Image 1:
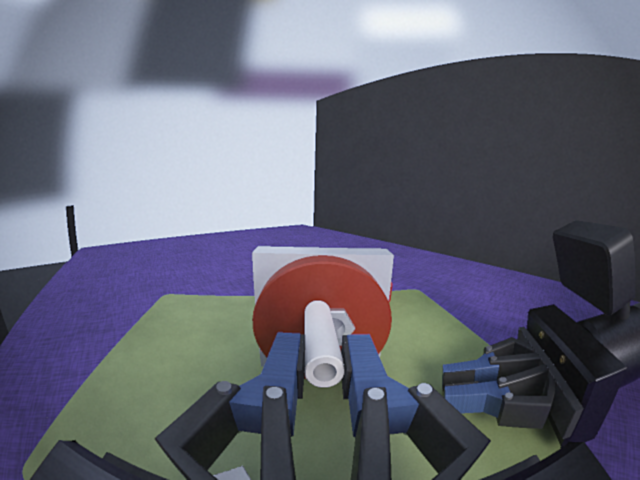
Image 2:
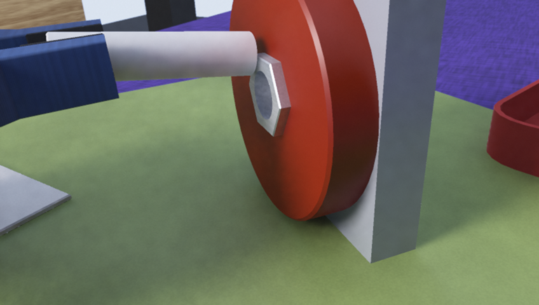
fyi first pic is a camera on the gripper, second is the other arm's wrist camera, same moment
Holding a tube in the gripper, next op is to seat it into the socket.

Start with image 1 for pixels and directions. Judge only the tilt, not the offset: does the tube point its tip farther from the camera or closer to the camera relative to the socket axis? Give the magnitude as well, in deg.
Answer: farther, 6°
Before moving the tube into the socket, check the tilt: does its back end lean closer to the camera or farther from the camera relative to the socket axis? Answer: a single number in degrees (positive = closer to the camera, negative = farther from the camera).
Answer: 6
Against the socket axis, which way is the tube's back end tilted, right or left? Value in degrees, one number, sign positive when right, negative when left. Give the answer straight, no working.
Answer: 2
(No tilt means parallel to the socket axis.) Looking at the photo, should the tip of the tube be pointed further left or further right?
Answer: It should be pointed further right.
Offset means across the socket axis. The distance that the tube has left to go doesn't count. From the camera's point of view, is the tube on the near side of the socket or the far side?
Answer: The near side.
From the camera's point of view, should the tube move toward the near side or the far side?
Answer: Toward the far side.
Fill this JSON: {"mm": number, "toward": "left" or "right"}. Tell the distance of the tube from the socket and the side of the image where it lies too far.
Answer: {"mm": 7.5, "toward": "left"}
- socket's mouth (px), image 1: [331, 329]
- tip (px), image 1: [317, 312]
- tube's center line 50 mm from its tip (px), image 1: [323, 357]
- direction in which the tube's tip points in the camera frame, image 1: [-0.05, -0.09, 0.99]
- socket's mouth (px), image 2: [263, 95]
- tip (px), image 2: [249, 53]
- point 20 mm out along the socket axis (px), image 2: [204, 105]
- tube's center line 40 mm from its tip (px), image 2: [126, 56]
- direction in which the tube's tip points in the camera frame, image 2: [0.92, -0.11, 0.39]
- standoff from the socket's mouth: 1.0 mm
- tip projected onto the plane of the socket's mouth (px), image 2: [251, 53]
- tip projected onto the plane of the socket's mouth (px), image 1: [317, 311]
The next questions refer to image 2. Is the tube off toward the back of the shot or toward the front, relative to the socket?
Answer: Toward the back
